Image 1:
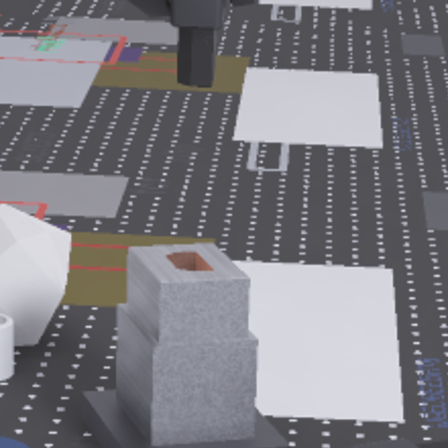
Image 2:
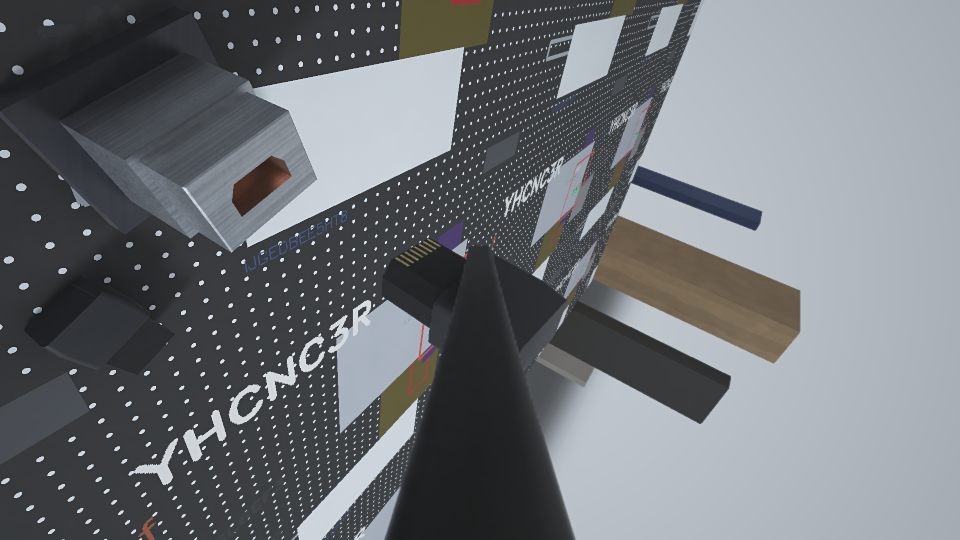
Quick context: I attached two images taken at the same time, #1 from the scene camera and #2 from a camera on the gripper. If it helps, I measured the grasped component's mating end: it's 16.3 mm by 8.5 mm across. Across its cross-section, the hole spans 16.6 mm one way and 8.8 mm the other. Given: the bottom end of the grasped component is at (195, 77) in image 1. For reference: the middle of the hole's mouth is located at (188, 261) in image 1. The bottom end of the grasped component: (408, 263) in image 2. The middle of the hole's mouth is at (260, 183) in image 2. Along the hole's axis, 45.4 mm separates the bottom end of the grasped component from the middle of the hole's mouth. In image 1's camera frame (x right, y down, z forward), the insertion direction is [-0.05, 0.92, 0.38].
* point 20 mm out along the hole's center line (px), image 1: (190, 182)
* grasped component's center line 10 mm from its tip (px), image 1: (197, 36)
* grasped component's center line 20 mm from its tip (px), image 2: (484, 309)
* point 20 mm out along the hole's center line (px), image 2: (320, 215)
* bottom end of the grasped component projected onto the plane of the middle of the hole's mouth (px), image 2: (262, 185)
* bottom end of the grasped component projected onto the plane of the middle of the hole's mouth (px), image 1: (190, 261)
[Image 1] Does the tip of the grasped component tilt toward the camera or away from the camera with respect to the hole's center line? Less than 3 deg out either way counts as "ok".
away
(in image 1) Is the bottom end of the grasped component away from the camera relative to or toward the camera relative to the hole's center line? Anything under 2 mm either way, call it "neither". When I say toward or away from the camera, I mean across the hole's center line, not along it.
neither
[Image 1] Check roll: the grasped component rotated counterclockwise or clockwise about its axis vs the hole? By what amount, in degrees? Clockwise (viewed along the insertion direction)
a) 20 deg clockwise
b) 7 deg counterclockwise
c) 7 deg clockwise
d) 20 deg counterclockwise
a
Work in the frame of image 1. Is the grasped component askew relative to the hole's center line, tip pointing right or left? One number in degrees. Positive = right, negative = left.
0
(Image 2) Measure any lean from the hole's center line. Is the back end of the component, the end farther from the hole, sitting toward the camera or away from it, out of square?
Toward the camera
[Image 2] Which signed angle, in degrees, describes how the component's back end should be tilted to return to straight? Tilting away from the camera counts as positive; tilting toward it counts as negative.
+3°
